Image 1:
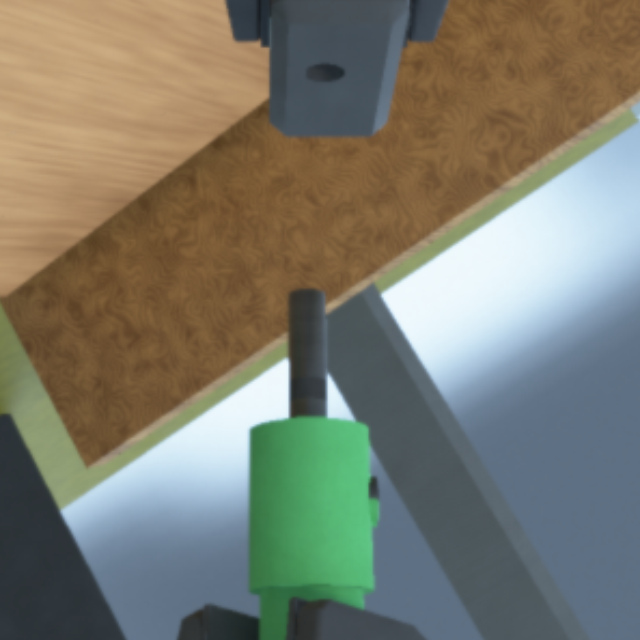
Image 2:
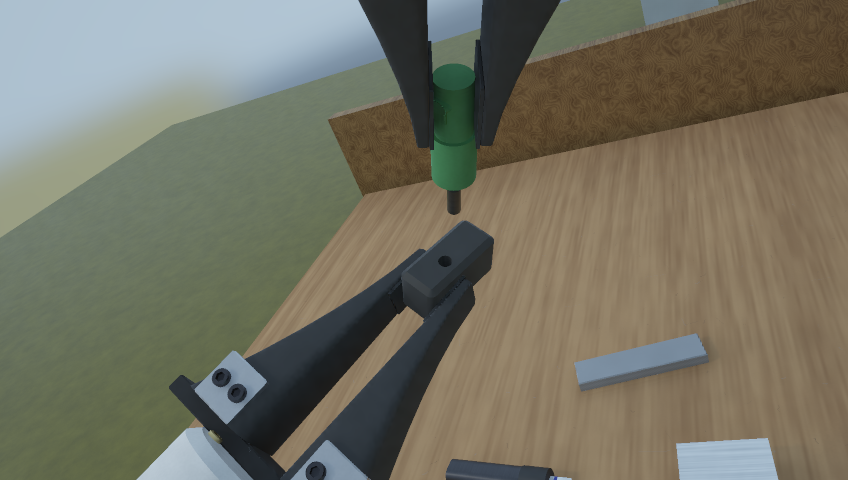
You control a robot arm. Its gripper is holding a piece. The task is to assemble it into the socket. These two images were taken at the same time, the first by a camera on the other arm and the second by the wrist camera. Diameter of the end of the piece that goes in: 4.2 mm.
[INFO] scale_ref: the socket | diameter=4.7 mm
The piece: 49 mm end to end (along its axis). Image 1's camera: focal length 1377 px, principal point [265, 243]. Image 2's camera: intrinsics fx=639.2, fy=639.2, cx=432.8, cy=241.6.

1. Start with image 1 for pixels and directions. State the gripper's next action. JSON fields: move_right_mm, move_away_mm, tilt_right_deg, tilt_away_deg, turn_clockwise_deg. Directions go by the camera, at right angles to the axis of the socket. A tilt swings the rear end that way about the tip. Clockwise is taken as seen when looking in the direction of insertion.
{"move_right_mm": 2.3, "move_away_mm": -1.2, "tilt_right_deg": 0, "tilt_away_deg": 1, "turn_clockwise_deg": 0}
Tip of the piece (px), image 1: [306, 294]
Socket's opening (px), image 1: [324, 73]
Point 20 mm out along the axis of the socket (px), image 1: [326, 237]
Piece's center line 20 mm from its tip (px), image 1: [309, 476]
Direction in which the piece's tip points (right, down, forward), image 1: [-0.01, -0.94, 0.35]
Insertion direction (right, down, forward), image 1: [0.00, -0.94, 0.33]
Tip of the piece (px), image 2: [454, 209]
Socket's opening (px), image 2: [445, 261]
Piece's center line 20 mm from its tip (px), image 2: [453, 162]
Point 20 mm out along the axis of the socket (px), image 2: [445, 221]
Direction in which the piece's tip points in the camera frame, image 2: [0.03, 0.62, 0.78]
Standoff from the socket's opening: 26 mm
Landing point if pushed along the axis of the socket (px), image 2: [452, 262]
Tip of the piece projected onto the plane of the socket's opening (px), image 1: [304, 78]
